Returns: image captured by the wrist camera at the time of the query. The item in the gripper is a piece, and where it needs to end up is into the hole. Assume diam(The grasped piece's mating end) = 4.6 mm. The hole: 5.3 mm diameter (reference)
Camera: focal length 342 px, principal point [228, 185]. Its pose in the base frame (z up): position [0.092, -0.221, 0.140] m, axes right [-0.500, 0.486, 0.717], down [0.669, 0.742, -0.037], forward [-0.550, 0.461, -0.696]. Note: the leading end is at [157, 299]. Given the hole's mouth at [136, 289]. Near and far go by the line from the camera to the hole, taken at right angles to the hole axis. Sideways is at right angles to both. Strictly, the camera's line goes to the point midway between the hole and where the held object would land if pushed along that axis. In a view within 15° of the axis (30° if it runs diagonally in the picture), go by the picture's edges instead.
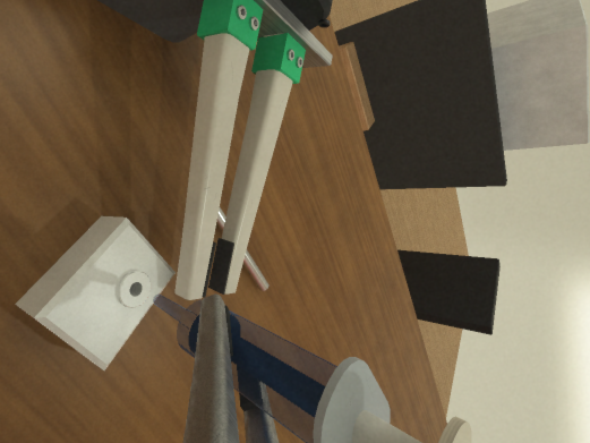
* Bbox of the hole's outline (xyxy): [129, 282, 142, 296]
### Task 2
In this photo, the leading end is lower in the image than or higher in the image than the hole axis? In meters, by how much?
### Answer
0.0009 m lower
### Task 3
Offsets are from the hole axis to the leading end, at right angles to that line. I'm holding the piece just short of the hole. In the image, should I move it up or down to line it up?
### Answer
up
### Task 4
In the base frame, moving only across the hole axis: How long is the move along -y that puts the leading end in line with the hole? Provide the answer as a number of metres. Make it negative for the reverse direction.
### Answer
0.0009
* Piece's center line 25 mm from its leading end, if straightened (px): [206, 315]
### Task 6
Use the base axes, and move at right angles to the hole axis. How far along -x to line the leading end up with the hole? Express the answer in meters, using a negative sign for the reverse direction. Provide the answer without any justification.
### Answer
0.0007
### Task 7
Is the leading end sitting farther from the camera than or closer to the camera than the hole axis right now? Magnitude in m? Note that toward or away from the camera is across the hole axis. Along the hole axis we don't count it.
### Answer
0.0007 m farther
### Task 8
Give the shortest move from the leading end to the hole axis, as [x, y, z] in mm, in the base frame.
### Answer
[-0.7, -0.9, 0.0]
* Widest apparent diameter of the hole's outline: 15 px
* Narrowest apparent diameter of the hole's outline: 12 px
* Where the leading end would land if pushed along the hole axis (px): [136, 292]
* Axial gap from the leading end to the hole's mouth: 0.0137 m
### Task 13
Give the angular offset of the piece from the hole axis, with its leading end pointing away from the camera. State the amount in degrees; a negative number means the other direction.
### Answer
1
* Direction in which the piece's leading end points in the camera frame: [-0.66, -0.07, 0.74]
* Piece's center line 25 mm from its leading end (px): [201, 326]
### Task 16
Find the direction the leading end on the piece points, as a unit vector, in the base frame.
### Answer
[-0.13, -0.03, -0.99]
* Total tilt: 8°
